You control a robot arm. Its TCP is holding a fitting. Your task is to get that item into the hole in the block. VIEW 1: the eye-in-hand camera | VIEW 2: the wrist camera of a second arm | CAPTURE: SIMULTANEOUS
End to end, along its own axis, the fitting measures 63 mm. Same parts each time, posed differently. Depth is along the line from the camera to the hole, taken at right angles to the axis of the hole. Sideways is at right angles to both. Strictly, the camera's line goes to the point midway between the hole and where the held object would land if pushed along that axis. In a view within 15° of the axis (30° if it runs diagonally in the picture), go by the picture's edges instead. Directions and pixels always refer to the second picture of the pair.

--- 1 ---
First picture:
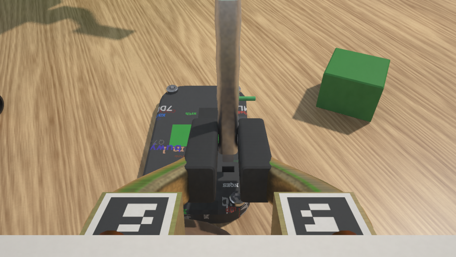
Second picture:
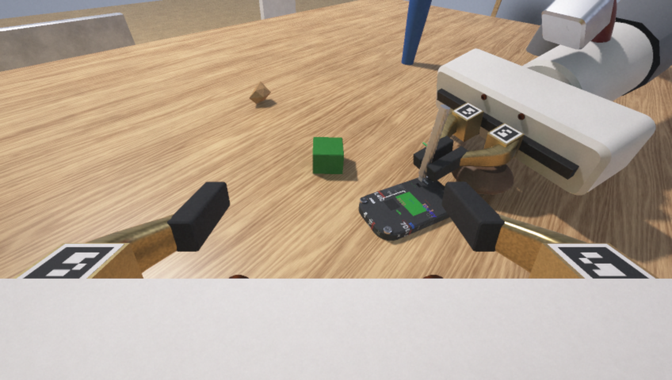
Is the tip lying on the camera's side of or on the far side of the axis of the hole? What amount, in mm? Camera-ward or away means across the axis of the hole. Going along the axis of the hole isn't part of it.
0.0 mm
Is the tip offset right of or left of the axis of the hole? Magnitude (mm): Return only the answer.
0.0 mm
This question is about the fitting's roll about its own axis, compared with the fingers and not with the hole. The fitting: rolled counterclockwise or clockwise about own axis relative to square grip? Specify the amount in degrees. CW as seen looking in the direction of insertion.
0.0 degrees
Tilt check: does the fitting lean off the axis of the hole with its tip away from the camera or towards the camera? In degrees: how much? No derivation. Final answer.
0.0 degrees
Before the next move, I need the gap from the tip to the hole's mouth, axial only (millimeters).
5.3 mm

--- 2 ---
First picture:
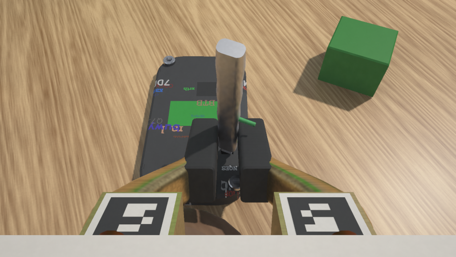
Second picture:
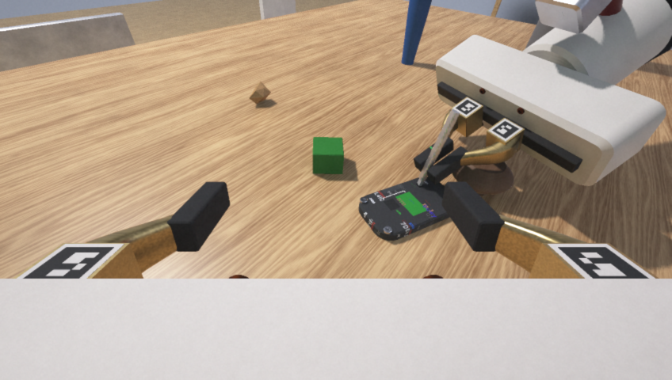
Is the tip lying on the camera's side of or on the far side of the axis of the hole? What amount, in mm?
far side, 0.2 mm
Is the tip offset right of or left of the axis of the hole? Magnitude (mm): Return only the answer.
left, 0.1 mm
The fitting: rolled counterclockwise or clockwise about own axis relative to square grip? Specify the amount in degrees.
clockwise, 21.6 degrees
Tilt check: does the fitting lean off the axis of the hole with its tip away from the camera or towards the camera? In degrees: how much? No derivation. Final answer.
towards, 9.3 degrees
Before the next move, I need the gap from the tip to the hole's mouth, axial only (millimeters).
0.5 mm
